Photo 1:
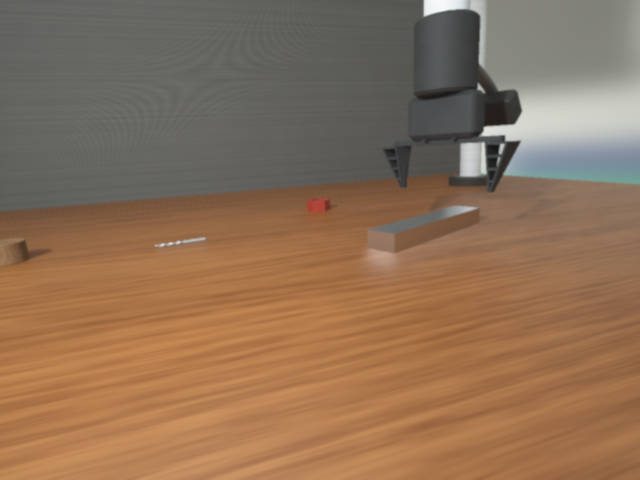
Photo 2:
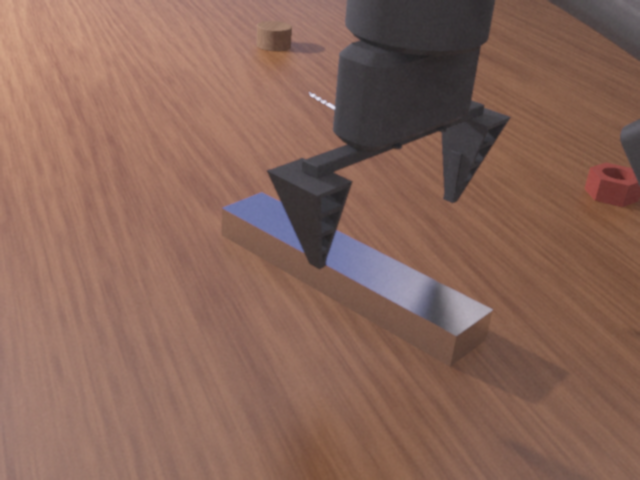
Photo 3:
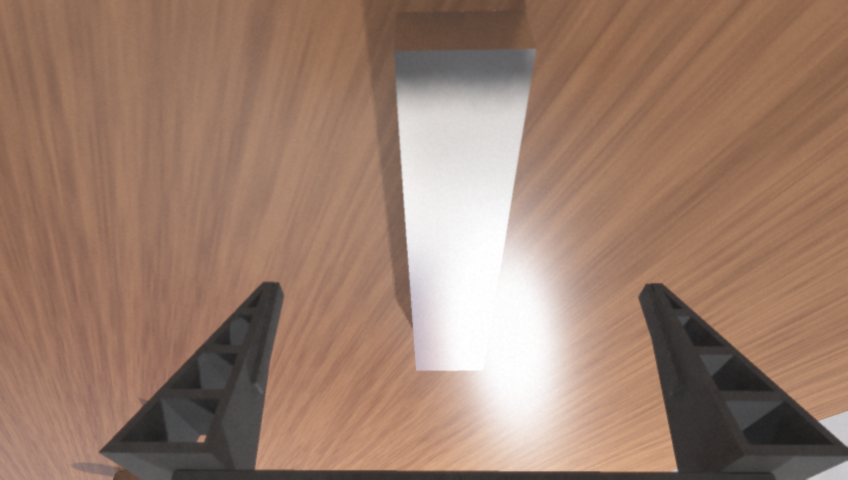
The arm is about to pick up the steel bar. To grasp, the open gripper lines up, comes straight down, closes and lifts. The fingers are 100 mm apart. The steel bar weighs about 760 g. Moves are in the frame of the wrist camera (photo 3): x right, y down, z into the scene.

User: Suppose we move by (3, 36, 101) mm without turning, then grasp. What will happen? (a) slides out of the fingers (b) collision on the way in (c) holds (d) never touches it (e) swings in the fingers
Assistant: e

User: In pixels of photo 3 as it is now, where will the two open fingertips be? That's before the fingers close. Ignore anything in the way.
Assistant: (347, 343) and (555, 344)

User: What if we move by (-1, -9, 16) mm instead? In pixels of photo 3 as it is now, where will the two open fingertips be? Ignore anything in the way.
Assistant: (295, 255) and (616, 256)

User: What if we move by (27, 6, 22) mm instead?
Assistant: (384, 300) and (694, 301)

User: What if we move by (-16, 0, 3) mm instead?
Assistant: (227, 287) and (578, 288)

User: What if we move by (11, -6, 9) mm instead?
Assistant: (326, 266) and (663, 268)

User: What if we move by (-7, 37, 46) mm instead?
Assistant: (298, 374) and (567, 376)
